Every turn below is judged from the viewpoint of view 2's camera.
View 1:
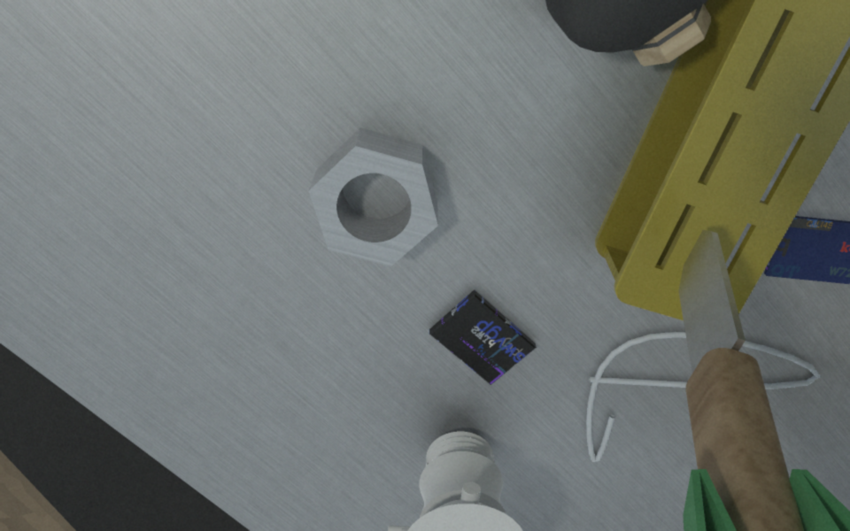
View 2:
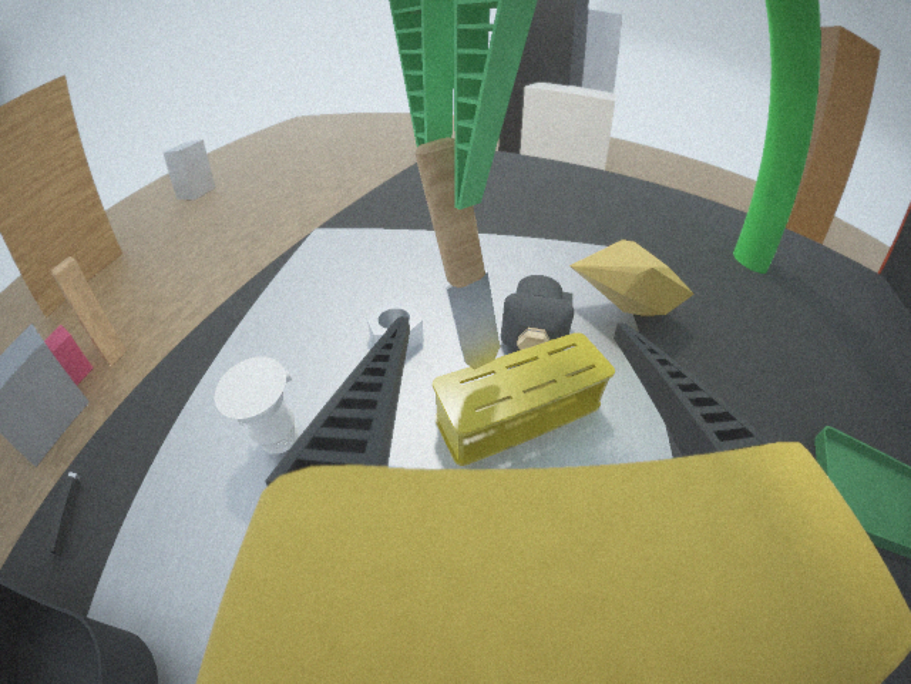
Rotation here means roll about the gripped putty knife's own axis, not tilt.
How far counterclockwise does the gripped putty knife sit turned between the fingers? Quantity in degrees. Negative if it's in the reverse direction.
-14
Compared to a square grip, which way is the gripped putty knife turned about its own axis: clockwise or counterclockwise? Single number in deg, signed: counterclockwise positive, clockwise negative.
-14
